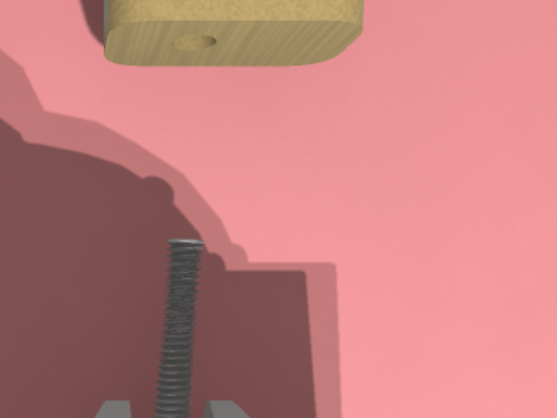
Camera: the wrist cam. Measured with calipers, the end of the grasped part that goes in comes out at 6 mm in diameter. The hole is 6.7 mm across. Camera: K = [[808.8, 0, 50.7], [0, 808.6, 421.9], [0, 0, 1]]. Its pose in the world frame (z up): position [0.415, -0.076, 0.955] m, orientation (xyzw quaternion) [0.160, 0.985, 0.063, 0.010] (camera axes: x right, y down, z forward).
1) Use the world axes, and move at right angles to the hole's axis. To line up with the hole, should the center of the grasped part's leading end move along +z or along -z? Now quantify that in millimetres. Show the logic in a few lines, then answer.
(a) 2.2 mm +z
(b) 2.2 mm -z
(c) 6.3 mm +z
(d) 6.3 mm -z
Move right ≈ 0.6 mm, along [-0.94, 0.31, 0.16]
Move farther from the camera ≈ -2.1 mm, along [-0.15, 0.05, -0.99]
z: 0.6 × 0.16 + -2.1 × -0.99 = 2.2 mm
=> a
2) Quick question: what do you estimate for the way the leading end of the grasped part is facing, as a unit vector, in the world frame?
[-0.37, -0.93, 0.03]
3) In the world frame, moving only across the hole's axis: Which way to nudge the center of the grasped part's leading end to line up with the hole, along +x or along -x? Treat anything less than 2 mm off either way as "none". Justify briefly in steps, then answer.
Move right ≈ 0.6 mm, along [-0.94, 0.31, 0.16]
Move farther from the camera ≈ -2.1 mm, along [-0.15, 0.05, -0.99]
x: 0.6 × -0.94 + -2.1 × -0.15 = -0.2 mm
=> none
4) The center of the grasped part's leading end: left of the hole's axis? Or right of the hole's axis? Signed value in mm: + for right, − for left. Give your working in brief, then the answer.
Leading end at (186, 239), hole at (193, 42)
Gap along the axis ≈ 28.7 mm
Pushed straight in, it lands at (190, 47)
Its miss has a component of 3.7 px left
Scale that way ≈ 6.74 px/mm
Offset = 3.7 / 6.74 = 0.5 mm
=> -0.5
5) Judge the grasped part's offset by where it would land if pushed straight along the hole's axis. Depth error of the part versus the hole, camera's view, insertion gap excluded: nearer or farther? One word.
farther
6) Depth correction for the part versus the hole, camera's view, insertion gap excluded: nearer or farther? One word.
nearer
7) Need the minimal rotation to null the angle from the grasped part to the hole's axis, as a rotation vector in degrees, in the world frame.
[2, -1, 3]
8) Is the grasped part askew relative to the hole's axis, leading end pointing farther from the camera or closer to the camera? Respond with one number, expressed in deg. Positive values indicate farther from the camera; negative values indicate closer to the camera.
-1
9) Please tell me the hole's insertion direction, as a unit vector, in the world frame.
[-0.32, -0.95, 0.00]
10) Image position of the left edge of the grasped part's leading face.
(167, 239)
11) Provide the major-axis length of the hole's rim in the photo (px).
46 px
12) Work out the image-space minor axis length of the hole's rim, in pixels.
15 px
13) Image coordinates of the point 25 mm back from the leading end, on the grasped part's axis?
(173, 398)
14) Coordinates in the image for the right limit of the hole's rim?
(216, 41)
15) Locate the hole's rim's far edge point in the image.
(193, 50)
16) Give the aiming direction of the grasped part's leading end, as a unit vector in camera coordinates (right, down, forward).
[0.06, -0.99, -0.16]
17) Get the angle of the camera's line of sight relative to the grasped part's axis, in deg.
86°
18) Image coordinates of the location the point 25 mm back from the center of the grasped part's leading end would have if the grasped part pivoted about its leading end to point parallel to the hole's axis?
(182, 398)
